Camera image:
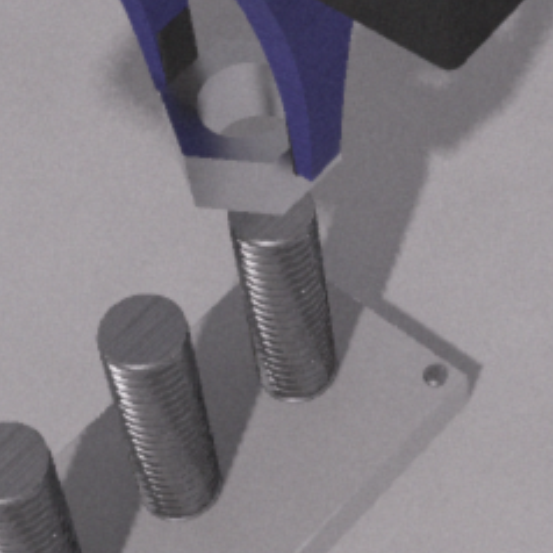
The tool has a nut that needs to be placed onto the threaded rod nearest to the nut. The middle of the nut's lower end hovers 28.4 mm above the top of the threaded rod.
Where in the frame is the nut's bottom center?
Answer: (256, 152)
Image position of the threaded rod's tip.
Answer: (270, 208)
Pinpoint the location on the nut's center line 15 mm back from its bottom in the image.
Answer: (247, 106)
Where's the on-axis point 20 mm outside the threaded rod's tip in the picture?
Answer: (261, 152)
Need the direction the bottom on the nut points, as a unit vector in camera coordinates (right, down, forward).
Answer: [0.06, 0.69, 0.72]
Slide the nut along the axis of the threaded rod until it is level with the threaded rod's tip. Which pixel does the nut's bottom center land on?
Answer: (270, 231)
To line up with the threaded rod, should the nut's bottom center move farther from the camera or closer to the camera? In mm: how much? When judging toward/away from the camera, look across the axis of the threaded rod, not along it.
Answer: farther, 6.2 mm
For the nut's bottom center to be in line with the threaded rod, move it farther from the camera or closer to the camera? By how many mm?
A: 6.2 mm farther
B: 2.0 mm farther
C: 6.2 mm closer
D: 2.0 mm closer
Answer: A
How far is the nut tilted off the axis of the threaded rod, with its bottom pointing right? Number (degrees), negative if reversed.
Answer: 2
